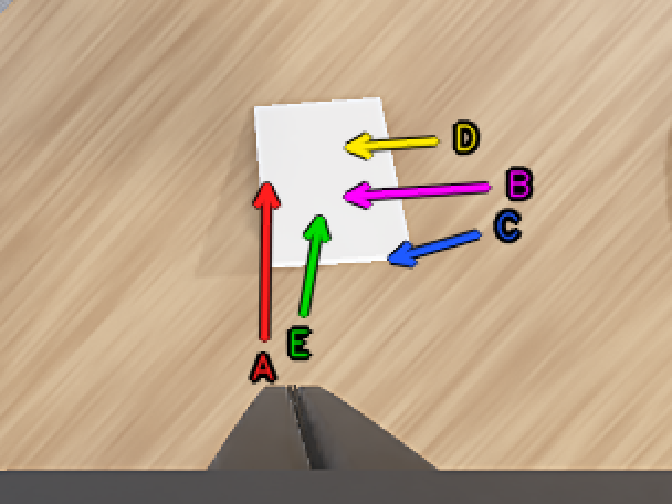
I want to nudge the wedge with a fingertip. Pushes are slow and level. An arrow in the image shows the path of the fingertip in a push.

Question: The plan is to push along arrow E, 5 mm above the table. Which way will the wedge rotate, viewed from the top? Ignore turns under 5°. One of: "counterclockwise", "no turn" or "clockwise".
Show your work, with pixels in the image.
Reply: The push goes from (303, 313) to (319, 219).
In the image, it goes mostly up.
The center of mass is at (326, 196).
The push's line passes through the center of mass.
Pushing up, through the center of mass, slides it with almost no turn.
Answer: no turn
